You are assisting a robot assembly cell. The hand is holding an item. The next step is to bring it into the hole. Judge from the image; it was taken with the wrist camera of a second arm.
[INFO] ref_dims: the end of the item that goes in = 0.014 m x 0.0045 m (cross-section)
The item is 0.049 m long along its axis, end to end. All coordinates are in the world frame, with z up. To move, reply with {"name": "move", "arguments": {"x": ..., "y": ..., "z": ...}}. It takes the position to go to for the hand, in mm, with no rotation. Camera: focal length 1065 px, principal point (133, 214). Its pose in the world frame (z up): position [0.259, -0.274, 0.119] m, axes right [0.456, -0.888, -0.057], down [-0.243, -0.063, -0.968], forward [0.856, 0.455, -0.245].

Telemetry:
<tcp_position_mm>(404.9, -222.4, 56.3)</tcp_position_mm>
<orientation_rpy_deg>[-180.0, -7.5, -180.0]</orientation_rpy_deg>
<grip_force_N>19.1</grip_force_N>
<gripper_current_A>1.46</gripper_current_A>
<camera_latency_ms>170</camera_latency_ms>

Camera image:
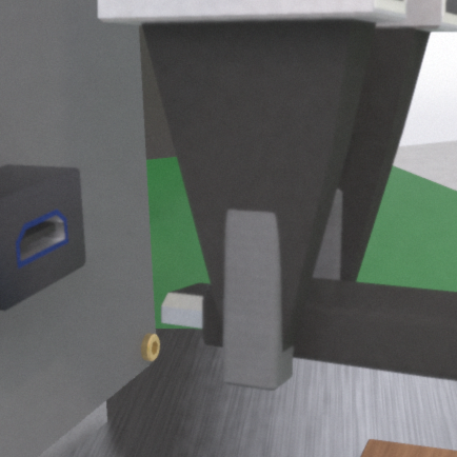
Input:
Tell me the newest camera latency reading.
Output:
170 ms
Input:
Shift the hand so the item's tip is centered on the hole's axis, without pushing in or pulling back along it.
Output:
{"name": "move", "arguments": {"x": 404.8, "y": -222.4, "z": 65.3}}
